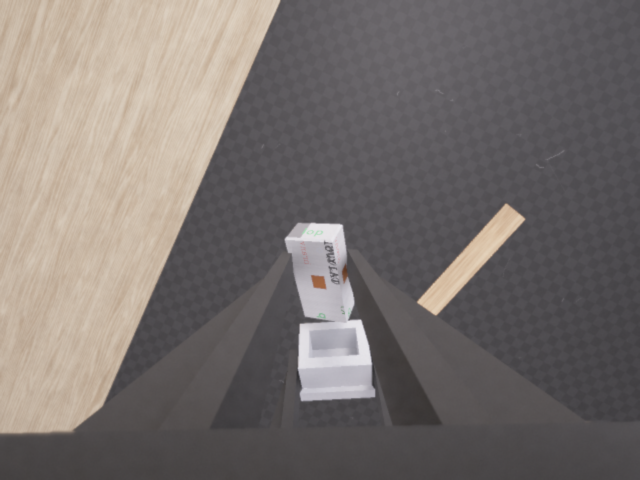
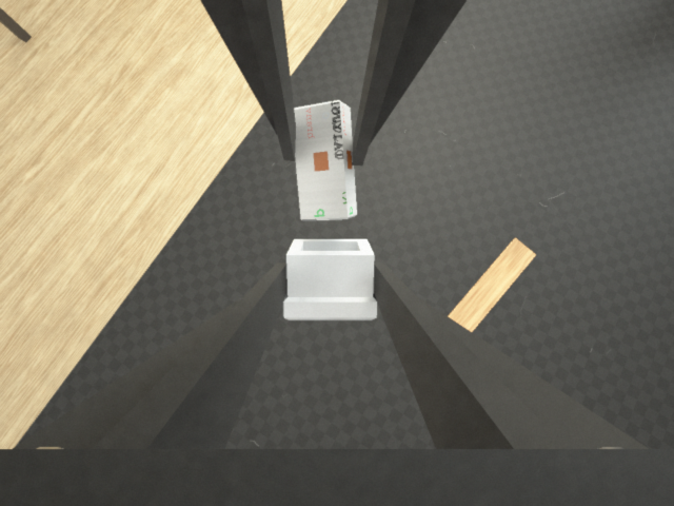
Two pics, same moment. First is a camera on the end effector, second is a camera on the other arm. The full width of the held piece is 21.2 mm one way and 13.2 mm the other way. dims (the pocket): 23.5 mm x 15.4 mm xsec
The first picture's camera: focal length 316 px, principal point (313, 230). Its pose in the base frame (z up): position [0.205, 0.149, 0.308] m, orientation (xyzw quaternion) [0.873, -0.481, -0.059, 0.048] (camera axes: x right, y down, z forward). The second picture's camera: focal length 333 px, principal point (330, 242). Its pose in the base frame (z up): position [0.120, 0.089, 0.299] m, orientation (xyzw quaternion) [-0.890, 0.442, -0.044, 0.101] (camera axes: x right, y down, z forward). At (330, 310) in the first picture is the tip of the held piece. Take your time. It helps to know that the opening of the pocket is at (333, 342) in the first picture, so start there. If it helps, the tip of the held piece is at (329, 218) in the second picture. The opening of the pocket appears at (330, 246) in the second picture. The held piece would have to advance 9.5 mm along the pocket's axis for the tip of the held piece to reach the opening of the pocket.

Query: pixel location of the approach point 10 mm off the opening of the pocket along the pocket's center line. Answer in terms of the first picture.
(331, 328)
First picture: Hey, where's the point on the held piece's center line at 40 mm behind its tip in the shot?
(316, 243)
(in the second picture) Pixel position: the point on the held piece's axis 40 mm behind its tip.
(322, 123)
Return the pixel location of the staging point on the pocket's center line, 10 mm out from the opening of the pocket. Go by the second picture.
(330, 221)
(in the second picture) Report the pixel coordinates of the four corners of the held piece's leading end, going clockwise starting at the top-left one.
(303, 221), (314, 218), (354, 216), (346, 219)
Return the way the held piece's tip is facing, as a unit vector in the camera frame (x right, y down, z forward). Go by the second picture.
[0.08, 0.98, 0.16]
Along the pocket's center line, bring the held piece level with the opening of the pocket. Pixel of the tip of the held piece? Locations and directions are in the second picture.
(329, 239)
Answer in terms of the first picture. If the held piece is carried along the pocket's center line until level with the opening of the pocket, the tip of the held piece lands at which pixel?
(331, 323)
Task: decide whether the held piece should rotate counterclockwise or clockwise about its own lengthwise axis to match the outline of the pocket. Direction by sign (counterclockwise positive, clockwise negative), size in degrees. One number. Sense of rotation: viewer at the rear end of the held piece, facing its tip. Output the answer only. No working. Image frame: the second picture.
21
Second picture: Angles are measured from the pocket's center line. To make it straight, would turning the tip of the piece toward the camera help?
No
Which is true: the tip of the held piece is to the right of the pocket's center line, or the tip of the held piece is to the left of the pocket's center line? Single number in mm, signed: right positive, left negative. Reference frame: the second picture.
-0.4
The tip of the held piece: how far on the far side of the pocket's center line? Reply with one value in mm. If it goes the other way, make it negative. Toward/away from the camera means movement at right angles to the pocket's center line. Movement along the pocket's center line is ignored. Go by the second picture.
11.1
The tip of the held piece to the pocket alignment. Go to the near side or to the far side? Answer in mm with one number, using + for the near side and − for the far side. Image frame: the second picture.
11.1
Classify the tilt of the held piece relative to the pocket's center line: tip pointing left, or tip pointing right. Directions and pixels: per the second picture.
right
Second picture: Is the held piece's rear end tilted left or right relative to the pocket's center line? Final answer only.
left
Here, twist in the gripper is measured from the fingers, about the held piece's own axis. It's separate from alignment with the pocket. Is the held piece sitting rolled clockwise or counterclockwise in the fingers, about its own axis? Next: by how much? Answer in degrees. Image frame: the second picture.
clockwise, 21°
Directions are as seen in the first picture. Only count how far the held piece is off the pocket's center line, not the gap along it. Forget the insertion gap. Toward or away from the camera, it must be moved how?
Toward the camera
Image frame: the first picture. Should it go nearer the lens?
Yes
